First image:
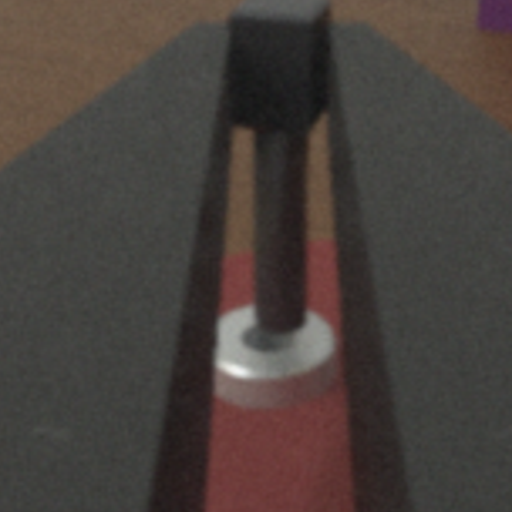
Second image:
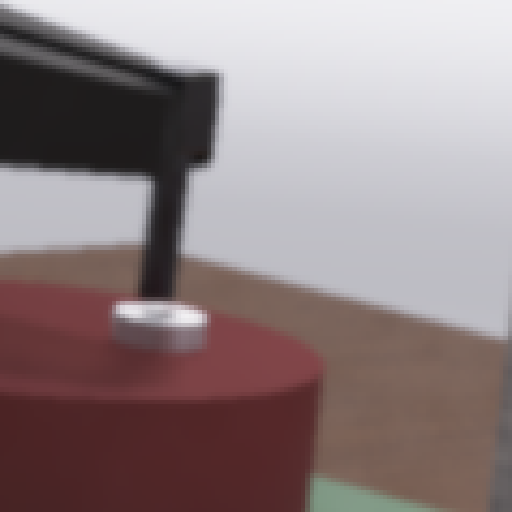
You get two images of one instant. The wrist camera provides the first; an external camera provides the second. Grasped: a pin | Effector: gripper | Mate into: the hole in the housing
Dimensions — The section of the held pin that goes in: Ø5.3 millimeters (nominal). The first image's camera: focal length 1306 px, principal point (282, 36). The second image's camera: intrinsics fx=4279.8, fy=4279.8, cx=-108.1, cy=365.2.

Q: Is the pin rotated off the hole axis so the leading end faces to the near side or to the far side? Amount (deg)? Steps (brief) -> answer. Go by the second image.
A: If it were straight, the pin would be seen about 80° from end-on
It's seen about 78° from end-on
Its tail end leans 80 - 78 = 2° to the near side, so its leading end points to the far side
Answer: 2° to the far side

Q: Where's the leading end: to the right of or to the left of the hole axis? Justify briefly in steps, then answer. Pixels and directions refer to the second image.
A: Leading end at (155, 299), hole at (159, 313)
Gap along the axis ≈ 2.0 mm
Pushed straight in, it lands at (154, 314)
Its miss has a component of 5.8 px left
Scale that way ≈ 7.31 px/mm
Offset = 5.8 / 7.31 = 0.8 mm
Answer: left

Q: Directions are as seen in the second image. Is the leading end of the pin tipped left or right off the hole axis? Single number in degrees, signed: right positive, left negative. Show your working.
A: Leading end at (155, 299)
30 mm back along its center line: (182, 84)
If it were straight, that would be at (177, 82)
The difference has a component of 4.6 px right
At about 7.4 px/mm, that's 4.6 / 7.4 = 0.6 mm
Its tail end leans asin(0.6 / 30) = 1° that way, so its leading end points left
Answer: -1
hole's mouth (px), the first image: (269, 336)
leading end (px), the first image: (280, 320)
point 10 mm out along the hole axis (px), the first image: (266, 246)
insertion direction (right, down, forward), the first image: [0.03, 0.94, 0.34]
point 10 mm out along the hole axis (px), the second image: (167, 241)
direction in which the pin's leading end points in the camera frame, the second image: [-0.10, 0.97, 0.24]
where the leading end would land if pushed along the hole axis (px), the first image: (281, 338)

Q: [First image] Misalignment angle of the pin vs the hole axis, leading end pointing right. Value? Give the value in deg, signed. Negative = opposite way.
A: -2

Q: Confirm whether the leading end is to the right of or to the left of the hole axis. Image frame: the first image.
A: right

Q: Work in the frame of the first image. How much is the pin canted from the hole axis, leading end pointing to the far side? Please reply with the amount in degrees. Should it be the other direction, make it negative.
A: -2

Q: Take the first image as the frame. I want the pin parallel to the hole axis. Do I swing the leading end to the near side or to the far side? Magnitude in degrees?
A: 2° to the far side
